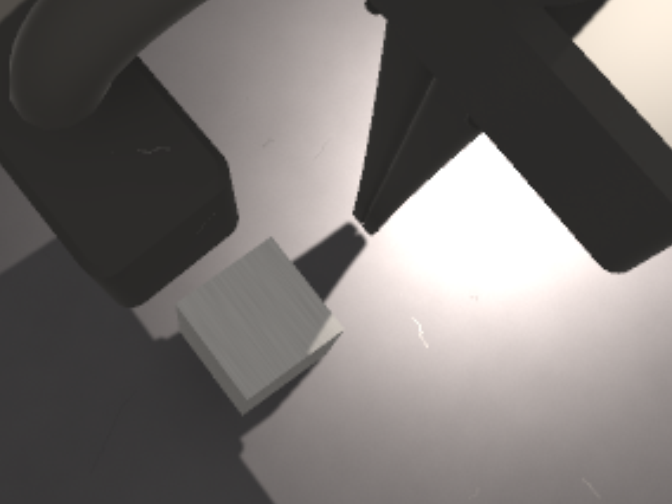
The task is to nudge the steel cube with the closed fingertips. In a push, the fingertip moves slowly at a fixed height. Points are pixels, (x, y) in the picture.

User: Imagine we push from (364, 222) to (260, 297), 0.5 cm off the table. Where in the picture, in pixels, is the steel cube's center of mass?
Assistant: (256, 330)

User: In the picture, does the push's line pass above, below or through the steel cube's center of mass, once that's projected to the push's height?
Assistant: Above it

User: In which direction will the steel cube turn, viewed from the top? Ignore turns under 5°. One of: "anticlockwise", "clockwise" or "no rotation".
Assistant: anticlockwise
